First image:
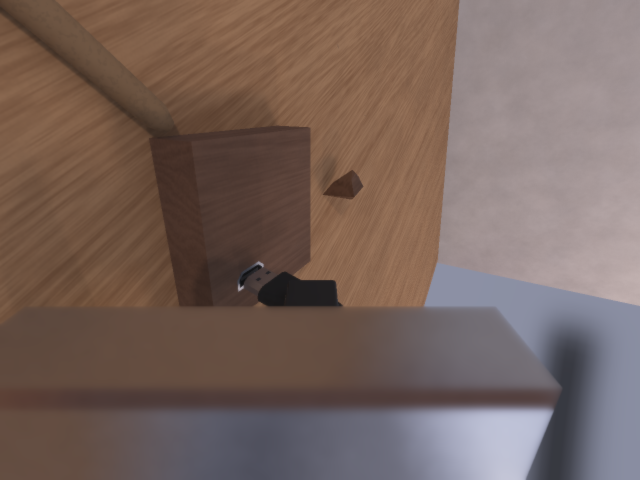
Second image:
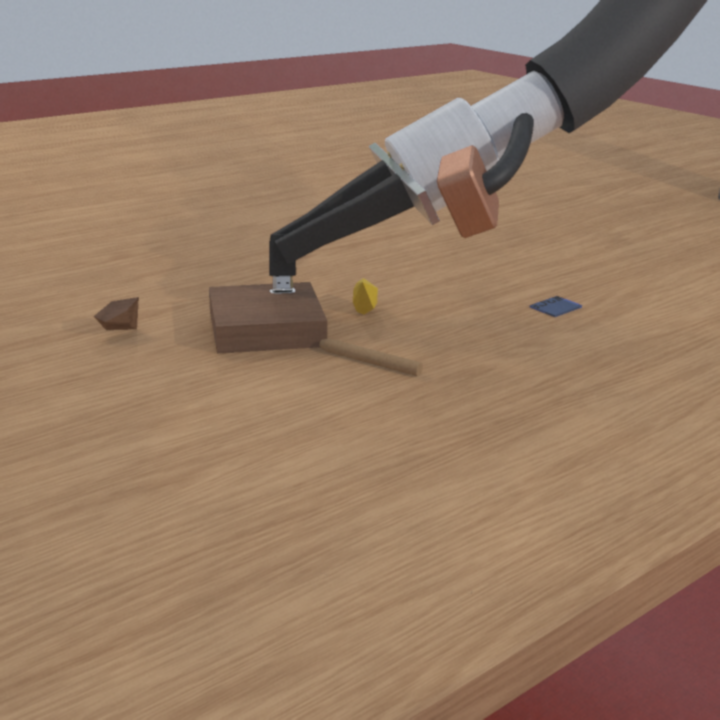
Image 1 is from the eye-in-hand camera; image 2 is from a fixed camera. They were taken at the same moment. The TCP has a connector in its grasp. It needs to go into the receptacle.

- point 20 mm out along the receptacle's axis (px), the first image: (291, 286)
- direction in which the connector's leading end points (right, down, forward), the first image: [-0.84, -0.40, 0.36]
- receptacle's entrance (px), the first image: (251, 274)
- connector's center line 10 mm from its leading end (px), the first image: (273, 286)
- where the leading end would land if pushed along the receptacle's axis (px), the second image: (282, 291)
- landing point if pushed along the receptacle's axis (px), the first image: (251, 274)

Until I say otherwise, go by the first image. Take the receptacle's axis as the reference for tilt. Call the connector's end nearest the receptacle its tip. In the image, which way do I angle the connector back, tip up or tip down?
Tip down

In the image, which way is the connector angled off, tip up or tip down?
Tip up
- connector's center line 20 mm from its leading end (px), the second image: (282, 260)

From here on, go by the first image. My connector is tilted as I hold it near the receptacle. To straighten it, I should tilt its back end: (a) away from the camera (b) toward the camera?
b

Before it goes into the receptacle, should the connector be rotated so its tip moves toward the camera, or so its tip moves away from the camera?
It should be rotated so its tip moves away from the camera.

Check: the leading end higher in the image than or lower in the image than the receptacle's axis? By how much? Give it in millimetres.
0.1 mm lower
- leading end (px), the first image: (254, 275)
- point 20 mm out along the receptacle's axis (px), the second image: (282, 264)
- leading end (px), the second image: (282, 288)
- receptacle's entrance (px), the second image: (282, 291)

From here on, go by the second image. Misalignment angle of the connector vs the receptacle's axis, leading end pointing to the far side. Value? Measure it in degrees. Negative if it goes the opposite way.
-12.9

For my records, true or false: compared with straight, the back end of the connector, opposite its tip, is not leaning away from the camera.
False
